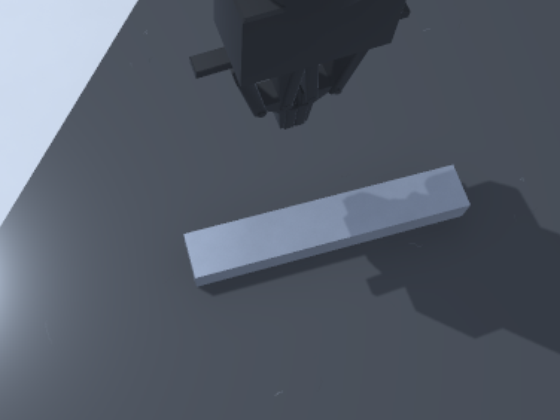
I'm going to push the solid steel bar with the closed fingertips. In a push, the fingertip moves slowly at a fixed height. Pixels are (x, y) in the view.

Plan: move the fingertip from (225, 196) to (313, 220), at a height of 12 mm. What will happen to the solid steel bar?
It slides, and turns counterclockwise by about 10° (seen from above).
